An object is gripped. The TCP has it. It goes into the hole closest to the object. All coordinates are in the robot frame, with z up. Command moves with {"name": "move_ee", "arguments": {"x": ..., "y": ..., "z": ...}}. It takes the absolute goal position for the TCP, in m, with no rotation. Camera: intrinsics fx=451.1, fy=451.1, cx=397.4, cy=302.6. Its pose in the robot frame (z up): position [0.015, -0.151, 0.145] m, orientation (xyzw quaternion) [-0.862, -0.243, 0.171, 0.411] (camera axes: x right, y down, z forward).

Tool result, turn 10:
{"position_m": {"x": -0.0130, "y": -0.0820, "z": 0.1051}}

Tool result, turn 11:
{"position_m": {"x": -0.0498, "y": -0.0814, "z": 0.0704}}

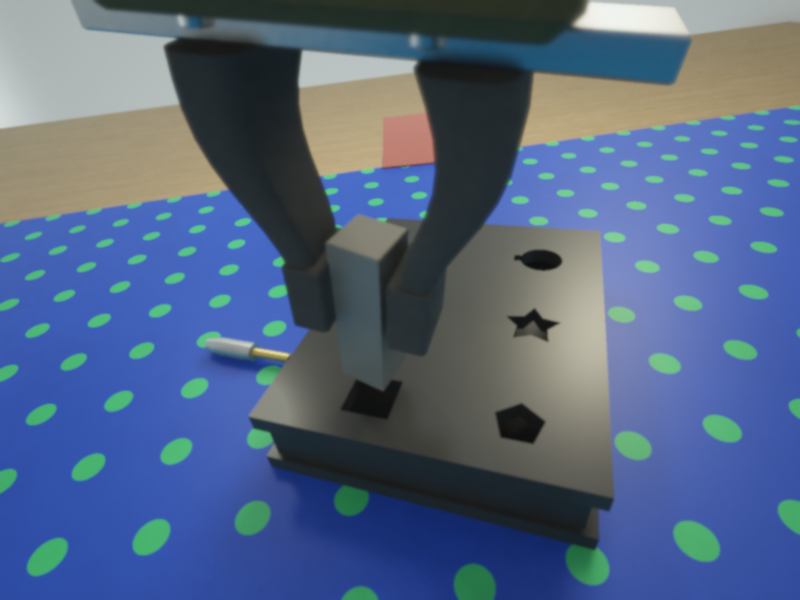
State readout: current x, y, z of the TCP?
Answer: {"x": -0.0498, "y": -0.0814, "z": 0.0704}

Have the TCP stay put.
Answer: {"name": "move_ee", "arguments": {"x": -0.0498, "y": -0.0814, "z": 0.0704}}

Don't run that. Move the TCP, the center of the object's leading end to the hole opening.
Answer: {"name": "move_ee", "arguments": {"x": -0.0485, "y": -0.0862, "z": 0.0625}}

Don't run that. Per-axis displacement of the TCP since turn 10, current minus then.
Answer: {"x": -0.0368, "y": 0.0006, "z": -0.0347}
